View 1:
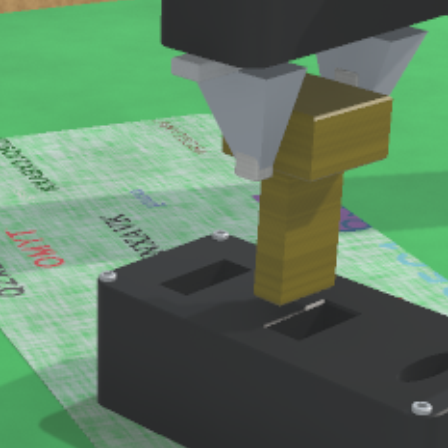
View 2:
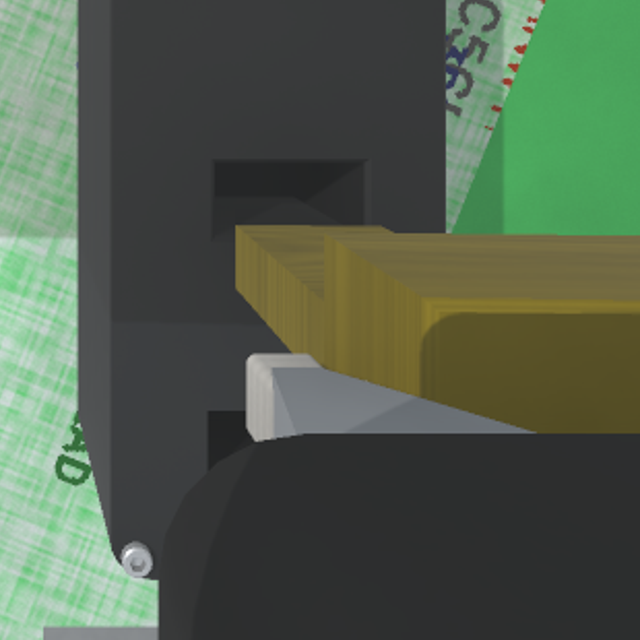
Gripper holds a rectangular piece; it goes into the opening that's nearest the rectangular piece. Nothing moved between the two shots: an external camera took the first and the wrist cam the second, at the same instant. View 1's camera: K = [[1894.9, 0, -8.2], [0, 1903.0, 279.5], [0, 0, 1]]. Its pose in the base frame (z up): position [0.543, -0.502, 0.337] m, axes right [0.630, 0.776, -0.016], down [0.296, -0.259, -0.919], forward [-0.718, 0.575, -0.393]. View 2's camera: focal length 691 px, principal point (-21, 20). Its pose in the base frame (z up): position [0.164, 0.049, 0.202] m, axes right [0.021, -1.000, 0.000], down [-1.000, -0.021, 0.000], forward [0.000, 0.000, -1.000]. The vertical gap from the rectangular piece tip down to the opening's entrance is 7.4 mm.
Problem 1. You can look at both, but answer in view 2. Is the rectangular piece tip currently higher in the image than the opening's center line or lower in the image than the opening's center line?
Lower
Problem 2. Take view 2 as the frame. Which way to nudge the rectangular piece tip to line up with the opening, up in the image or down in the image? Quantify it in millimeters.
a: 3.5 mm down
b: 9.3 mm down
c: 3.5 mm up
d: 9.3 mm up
d
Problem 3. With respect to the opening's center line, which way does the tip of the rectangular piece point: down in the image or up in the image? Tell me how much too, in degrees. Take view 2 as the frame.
0°
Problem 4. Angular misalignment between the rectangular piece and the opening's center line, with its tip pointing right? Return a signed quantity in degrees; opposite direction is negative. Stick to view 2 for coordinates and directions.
2
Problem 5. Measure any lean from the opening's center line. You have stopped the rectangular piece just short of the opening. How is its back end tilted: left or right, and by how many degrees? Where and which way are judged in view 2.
Left, 2°
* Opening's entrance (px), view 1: (311, 319)
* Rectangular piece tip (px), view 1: (294, 292)
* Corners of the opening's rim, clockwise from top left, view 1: (264, 325), (324, 300), (358, 313), (298, 339)
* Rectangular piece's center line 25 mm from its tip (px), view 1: (298, 228)
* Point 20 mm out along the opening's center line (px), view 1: (314, 268)
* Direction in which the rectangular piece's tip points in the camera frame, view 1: [-0.01, 0.93, 0.37]
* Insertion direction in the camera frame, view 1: [0.02, 0.92, 0.39]
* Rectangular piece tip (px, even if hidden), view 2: (305, 255)
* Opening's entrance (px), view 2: (291, 200)
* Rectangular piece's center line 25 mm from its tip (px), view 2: (370, 304)
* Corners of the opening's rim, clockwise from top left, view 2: (215, 163), (366, 163), (366, 238), (215, 238)
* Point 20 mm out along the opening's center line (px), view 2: (339, 228)
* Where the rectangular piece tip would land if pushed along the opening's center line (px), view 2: (289, 243)
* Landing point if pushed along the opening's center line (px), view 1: (293, 311)
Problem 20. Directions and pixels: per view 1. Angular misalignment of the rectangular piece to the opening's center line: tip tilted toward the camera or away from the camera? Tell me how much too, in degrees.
1° toward
